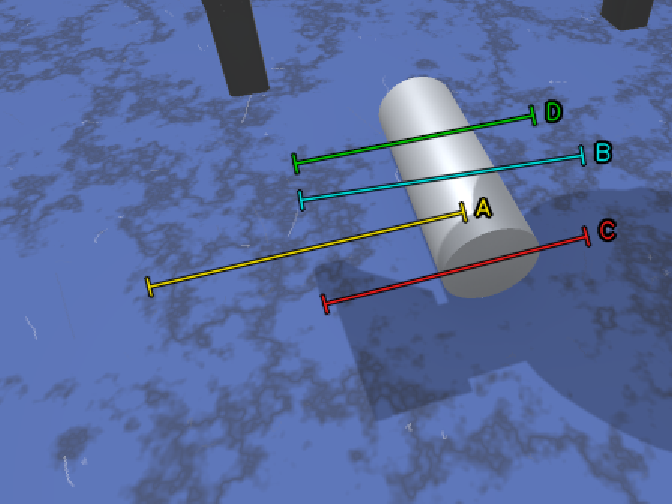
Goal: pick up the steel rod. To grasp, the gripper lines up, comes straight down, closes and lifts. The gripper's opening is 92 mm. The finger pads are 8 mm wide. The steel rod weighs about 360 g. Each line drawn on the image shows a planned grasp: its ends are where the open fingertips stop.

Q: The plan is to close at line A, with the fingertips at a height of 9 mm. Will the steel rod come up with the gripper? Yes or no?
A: No
